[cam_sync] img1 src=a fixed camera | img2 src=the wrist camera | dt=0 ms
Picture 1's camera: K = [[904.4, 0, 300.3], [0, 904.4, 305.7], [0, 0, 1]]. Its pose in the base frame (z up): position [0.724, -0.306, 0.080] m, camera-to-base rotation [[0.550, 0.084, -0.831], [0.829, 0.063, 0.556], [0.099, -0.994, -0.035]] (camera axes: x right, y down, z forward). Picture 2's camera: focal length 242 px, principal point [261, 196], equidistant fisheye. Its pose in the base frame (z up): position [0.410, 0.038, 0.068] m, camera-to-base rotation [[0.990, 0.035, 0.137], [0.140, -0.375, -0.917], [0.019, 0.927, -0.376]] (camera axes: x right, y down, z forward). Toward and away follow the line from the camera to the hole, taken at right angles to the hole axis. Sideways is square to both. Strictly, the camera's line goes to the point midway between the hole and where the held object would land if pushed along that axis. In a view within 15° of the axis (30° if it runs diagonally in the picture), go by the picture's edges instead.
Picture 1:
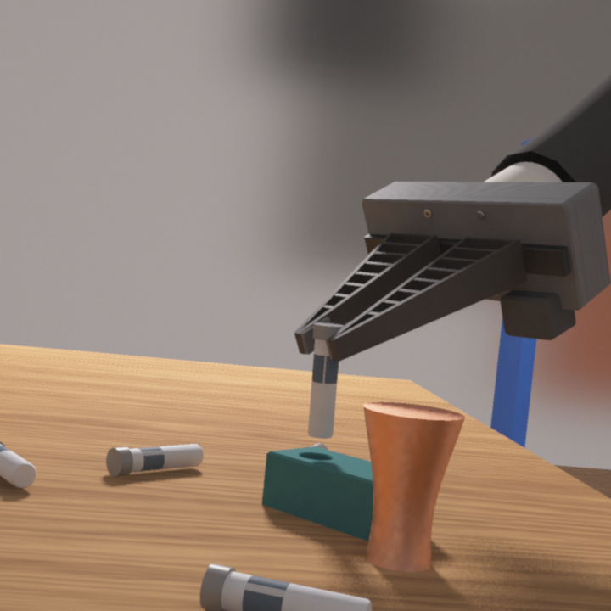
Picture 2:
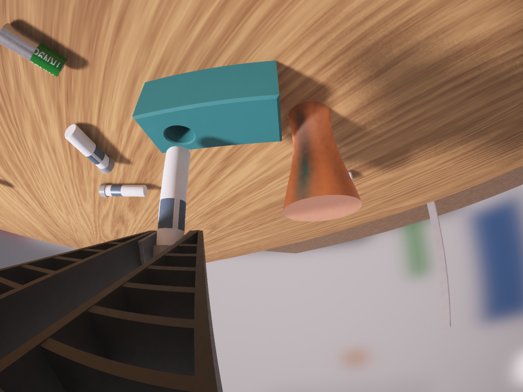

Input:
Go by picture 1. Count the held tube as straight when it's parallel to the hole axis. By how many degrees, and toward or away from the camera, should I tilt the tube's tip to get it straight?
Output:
2 degrees, toward the camera.
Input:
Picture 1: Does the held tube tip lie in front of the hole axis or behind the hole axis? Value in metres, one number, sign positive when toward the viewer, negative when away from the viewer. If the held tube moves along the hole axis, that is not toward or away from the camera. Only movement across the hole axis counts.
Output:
0.001
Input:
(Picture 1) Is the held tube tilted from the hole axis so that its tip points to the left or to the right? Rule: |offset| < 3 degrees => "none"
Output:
none
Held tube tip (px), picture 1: [320, 436]
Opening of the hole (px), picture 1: [316, 456]
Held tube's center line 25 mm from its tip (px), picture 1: [324, 382]
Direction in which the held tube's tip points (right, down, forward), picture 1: [-0.08, 0.99, 0.07]
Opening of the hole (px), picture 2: [179, 135]
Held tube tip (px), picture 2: [178, 151]
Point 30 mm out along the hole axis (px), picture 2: [170, 190]
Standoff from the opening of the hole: 0.010 m
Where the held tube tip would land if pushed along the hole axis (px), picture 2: [181, 135]
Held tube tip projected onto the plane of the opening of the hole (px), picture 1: [318, 456]
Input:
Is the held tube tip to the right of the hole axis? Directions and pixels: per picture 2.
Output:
Yes
